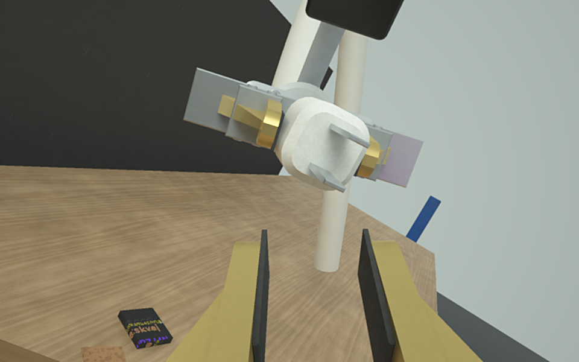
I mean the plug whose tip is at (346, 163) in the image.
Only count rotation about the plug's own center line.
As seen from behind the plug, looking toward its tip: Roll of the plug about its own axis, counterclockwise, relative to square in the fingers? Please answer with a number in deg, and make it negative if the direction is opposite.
9.7
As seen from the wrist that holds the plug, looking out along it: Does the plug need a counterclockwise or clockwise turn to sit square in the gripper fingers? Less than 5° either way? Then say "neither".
clockwise
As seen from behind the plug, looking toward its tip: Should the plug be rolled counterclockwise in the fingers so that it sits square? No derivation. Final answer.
no
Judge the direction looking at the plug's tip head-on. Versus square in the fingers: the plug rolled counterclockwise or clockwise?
clockwise
